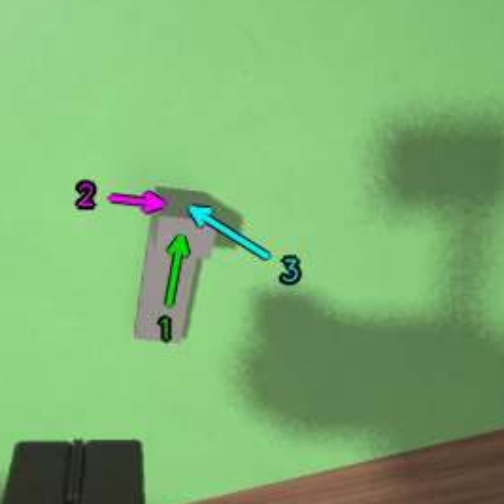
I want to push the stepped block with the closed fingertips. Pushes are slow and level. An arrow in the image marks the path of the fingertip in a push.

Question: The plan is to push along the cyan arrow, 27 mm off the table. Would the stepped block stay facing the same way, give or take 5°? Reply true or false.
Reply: false
